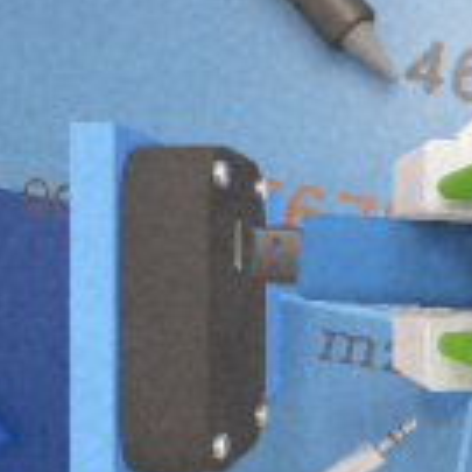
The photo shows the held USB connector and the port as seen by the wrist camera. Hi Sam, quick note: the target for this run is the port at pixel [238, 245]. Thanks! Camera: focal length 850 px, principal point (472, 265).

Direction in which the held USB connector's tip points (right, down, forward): [-1.00, -0.06, -0.01]
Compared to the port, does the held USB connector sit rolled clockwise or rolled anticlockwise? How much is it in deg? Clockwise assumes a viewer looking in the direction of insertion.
Unclear from this view: probably between 13 degrees clockwise and 15 degrees anticlockwise. A closer look or another angle would help.
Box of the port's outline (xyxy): [236, 222, 240, 269]
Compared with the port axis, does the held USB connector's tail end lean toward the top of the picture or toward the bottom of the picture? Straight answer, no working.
Down
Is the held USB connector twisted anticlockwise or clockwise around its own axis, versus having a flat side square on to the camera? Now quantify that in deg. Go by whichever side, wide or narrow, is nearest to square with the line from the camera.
Unclear from this view: probably between 19 degrees clockwise and 9 degrees anticlockwise. I'd look again from closer, or from another side.
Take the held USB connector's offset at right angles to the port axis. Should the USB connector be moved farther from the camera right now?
Yes
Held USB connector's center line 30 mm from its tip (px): (466, 265)
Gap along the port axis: 0.0113 m
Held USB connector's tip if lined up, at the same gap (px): (300, 245)
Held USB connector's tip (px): (254, 253)
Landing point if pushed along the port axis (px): (173, 253)
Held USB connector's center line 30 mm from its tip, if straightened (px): (466, 253)
